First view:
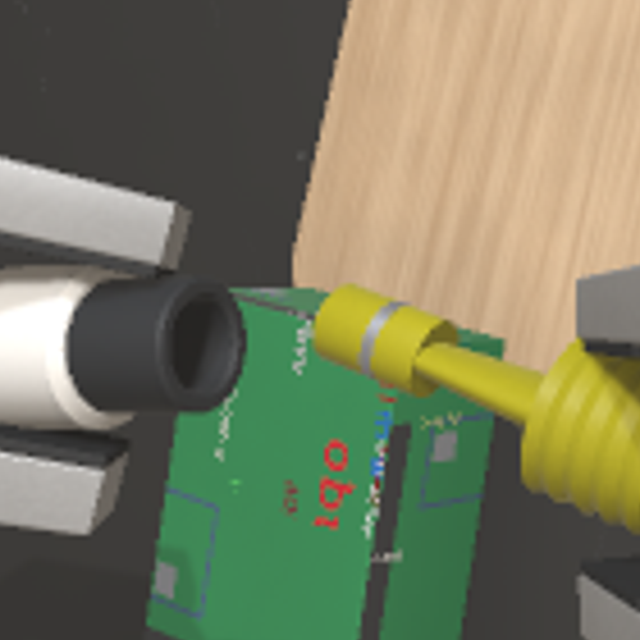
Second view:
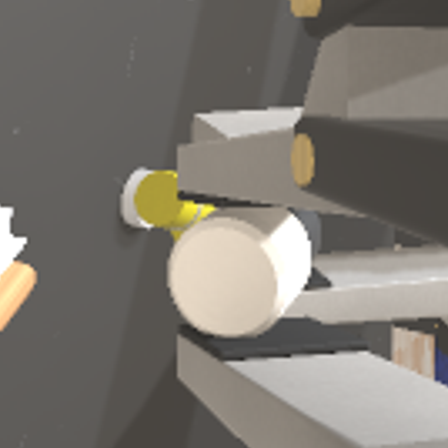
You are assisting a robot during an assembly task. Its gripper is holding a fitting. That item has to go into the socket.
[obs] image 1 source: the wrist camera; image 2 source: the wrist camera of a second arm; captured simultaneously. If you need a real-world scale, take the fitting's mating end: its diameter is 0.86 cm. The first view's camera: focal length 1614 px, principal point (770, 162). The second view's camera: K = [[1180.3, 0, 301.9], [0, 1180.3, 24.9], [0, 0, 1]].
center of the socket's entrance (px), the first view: (205, 344)
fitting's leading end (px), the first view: (336, 320)
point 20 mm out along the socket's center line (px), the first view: (385, 342)
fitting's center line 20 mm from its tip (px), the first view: (494, 383)
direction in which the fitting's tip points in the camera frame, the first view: [-0.90, -0.29, 0.32]
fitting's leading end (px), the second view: (159, 197)
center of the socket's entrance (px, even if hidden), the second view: (278, 230)
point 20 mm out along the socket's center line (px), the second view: (314, 197)
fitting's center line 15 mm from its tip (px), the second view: (190, 206)
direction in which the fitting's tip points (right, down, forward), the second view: [-0.22, -0.23, -0.95]
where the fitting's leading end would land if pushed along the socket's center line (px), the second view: (155, 200)
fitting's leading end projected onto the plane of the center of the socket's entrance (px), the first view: (324, 320)
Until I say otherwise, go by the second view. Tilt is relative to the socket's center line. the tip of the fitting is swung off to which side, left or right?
right
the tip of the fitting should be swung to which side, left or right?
left
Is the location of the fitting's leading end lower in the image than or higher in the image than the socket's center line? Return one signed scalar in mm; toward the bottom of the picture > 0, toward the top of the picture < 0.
-3
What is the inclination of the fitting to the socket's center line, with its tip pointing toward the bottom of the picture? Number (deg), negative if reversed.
-20
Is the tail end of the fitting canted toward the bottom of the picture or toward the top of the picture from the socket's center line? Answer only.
down
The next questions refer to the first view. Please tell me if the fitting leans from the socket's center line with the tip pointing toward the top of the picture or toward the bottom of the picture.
up
